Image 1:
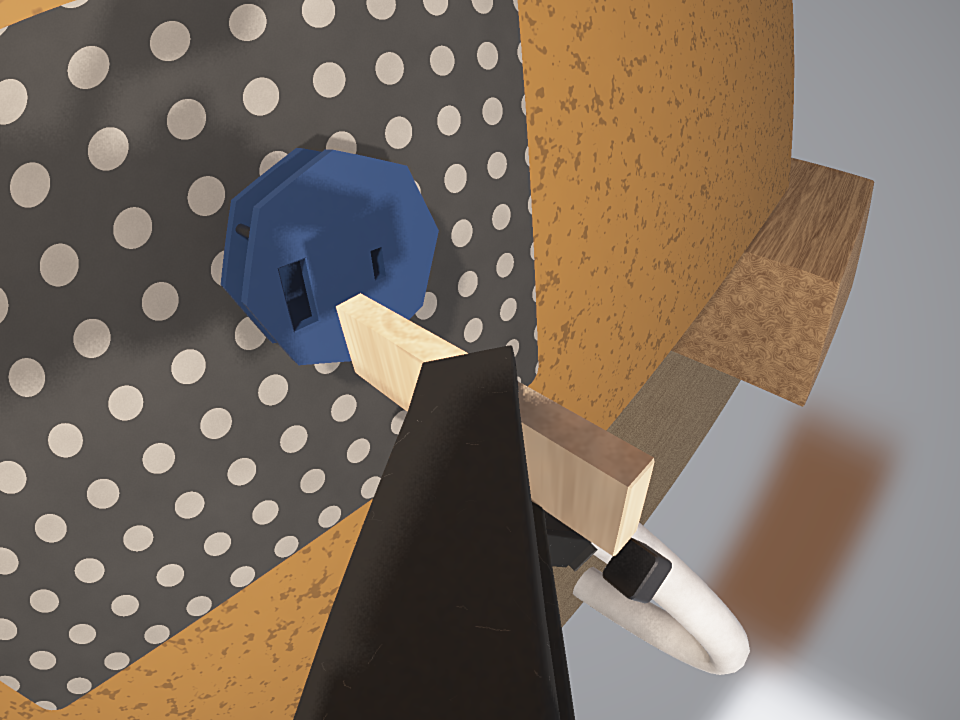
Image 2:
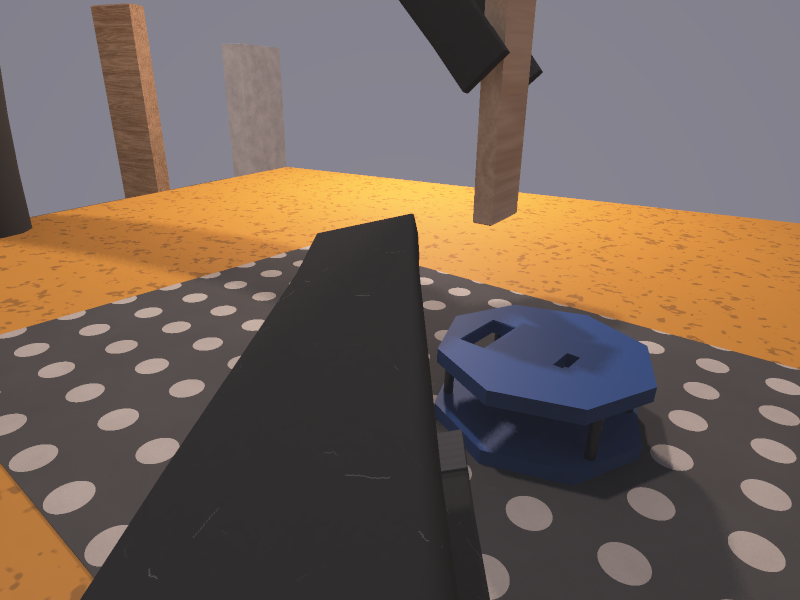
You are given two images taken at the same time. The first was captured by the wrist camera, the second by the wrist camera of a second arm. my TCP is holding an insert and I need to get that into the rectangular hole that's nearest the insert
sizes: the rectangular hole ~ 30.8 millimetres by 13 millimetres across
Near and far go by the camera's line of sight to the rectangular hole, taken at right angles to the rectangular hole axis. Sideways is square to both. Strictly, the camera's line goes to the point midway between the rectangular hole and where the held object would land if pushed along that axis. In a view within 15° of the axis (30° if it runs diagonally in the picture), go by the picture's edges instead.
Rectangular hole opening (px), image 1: [299, 295]
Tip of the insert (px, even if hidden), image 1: [356, 333]
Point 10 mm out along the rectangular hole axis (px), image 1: [309, 301]
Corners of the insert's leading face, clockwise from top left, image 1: [336, 306], [358, 295], [375, 357], [355, 369]
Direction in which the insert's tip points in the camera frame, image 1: [-0.71, -0.40, 0.58]
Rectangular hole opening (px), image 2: [488, 333]
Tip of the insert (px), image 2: [495, 218]
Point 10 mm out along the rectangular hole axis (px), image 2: [490, 315]
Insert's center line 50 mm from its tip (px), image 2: [503, 109]
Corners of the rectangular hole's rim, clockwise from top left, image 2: [461, 338], [493, 320], [514, 327], [483, 347]
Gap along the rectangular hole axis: 58.9 mm
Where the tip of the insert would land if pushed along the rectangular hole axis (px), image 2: [484, 326]
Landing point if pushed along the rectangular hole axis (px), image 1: [286, 290]
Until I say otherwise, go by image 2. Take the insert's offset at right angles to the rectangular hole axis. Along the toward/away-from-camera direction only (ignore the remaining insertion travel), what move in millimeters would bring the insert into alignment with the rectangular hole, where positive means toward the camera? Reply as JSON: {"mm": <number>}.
{"mm": 6.9}
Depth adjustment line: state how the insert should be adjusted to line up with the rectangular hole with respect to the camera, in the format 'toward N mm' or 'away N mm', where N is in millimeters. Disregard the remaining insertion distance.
toward 6.9 mm
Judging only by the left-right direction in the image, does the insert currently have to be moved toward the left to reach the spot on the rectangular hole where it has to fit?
No
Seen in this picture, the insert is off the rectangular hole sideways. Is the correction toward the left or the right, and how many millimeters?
Toward the right, 2.5 mm
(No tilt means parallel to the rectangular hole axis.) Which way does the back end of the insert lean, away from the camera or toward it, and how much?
Toward the camera, 2 degrees.
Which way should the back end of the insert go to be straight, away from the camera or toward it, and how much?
Away from the camera, 2 degrees.
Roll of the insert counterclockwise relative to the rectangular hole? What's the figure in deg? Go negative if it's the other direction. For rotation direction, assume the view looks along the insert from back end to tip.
5
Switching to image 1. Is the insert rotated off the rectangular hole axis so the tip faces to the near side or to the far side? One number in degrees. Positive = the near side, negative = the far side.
2
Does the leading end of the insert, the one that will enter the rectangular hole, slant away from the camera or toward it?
toward
